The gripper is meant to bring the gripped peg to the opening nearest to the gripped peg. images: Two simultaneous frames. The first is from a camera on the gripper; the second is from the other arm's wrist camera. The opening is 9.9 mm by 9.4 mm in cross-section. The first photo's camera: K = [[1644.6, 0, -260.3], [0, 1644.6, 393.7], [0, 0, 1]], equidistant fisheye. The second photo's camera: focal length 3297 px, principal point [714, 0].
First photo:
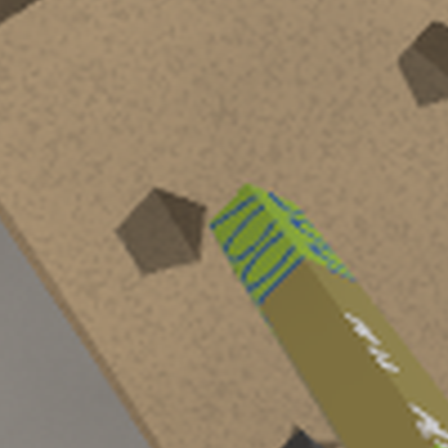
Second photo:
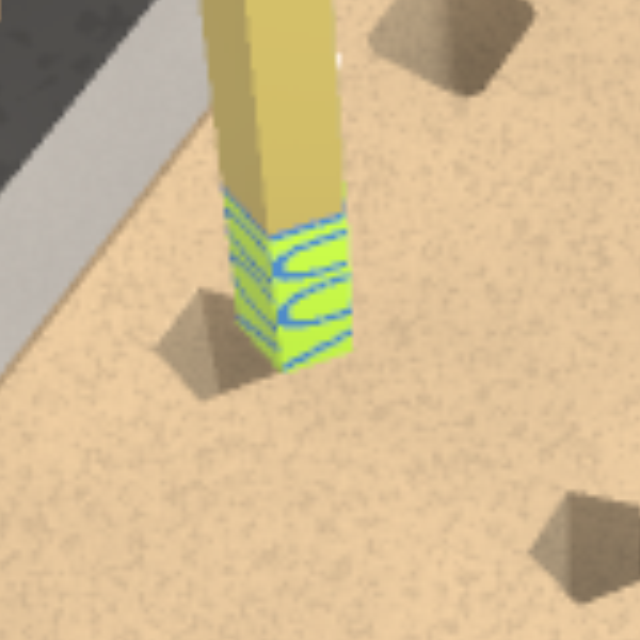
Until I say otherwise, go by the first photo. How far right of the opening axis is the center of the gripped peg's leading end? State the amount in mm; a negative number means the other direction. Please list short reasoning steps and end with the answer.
Tip at [253, 227], opening at [163, 233]
Gap along the axis ≈ 10.2 mm
Pushed straight in, it lands at [226, 188]
Its miss has a component of 57.1 px right
Scale that way ≈ 9.23 px/mm
Offset = 57.1 / 9.23 = 6.2 mm
Answer: 6.2
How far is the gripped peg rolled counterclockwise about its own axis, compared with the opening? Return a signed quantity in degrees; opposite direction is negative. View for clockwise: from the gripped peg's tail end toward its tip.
-2
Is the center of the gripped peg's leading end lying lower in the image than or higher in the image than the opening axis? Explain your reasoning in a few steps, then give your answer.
Tip at [253, 227], opening at [163, 233]
Gap along the axis ≈ 10.2 mm
Pushed straight in, it lands at [226, 188]
Its miss has a component of 46.6 px up in the image
Scale that way ≈ 9.02 px/mm
Offset = 46.6 / 9.02 = 5.2 mm
Answer: higher
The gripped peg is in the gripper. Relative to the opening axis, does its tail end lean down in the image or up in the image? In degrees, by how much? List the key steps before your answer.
Tip at [253, 227]
30 mm back along its center line: [344, 358]
If it were straight, that would be at [352, 372]
The difference has a component of 13.4 px up in the image
At about 11.08 px/mm, that's 13.4 / 11.08 = 1.2 mm
Its tail end leans asin(1.2 / 30) = 2° that way, so its tip points down in the image
Answer: 2 deg up
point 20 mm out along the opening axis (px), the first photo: [212, 319]
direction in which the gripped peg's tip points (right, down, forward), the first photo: [0.03, -0.44, 0.90]
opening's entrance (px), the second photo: [220, 340]
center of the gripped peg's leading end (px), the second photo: [301, 321]
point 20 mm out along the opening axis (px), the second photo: [195, 216]
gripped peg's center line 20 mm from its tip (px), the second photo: [288, 179]
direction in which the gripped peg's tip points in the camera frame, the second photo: [-0.06, 0.58, 0.81]
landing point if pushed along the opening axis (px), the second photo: [310, 381]
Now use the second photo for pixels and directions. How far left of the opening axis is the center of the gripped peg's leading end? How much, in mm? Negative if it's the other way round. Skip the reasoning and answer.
-6.4
